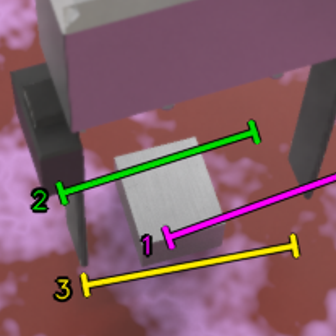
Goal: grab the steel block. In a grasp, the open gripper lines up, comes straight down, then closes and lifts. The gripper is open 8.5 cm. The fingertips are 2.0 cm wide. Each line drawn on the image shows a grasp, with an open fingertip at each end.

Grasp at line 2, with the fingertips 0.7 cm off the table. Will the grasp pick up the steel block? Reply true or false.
true
